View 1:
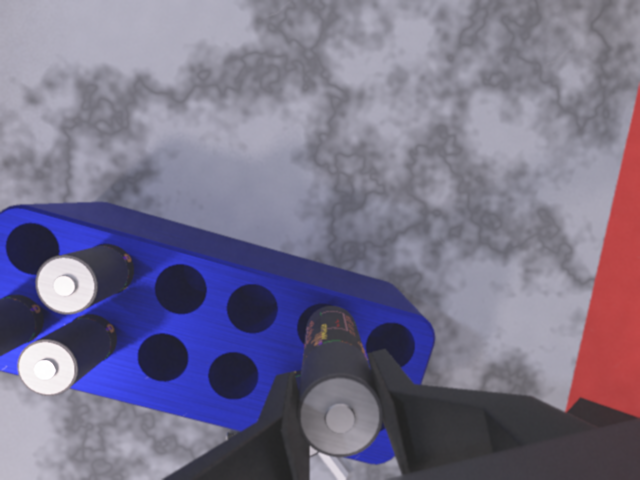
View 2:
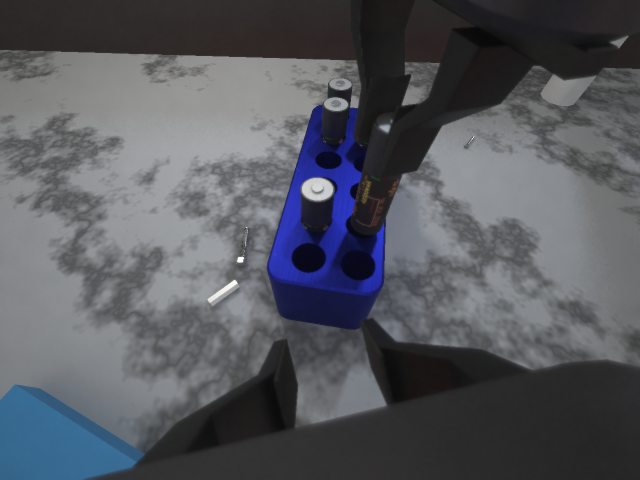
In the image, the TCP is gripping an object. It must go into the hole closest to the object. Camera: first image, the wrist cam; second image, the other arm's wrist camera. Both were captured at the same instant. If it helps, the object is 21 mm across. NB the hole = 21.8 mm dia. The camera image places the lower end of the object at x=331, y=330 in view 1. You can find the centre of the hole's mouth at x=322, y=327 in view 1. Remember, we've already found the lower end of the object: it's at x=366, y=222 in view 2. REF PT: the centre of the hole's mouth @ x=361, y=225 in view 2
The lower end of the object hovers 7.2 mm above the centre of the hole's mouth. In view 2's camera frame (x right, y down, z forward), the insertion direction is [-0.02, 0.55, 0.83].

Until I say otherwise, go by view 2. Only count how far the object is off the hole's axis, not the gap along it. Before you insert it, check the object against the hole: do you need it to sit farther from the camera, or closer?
Farther
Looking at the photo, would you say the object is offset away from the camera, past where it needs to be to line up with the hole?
No
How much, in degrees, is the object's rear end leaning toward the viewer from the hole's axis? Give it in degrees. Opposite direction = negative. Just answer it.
-3
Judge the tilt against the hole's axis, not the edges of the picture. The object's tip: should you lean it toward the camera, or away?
away
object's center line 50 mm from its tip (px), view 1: x=336, y=381
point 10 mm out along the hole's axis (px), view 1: x=323, y=336
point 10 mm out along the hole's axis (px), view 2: x=363, y=216
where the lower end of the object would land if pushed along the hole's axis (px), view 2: x=364, y=229
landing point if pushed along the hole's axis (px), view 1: x=330, y=324
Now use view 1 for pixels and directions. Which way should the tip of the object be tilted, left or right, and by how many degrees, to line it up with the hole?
Left, 2 degrees
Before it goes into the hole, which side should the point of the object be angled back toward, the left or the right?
It should be angled back toward the left.
